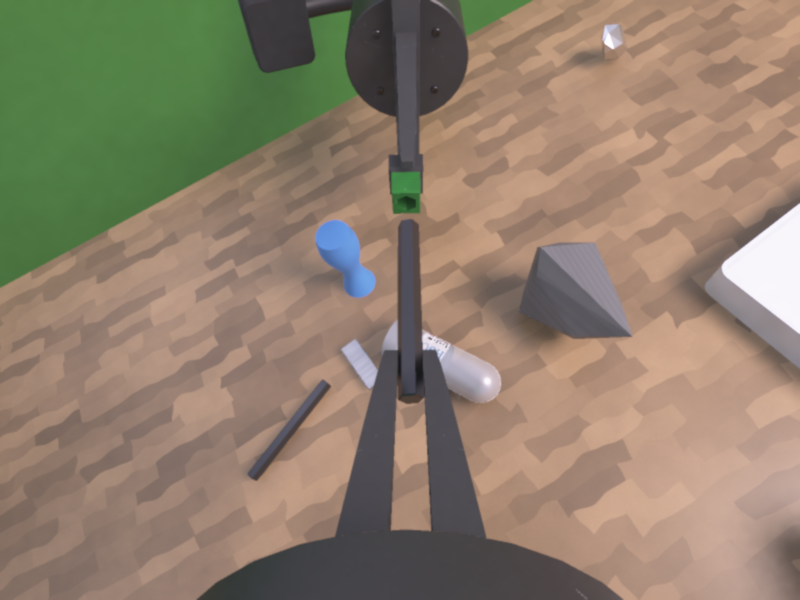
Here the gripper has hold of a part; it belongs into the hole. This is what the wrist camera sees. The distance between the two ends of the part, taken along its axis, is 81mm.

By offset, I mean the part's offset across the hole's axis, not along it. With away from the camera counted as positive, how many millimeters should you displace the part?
-1.2 mm
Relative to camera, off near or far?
Far
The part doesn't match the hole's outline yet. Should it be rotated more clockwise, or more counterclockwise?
It should be rotated more counterclockwise.
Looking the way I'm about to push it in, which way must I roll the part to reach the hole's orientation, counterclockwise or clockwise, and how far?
Counterclockwise, 21°.
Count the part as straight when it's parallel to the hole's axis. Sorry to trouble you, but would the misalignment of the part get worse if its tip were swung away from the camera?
Yes
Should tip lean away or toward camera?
toward
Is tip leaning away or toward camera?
away
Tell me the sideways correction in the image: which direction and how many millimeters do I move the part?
Left, 0.8 mm
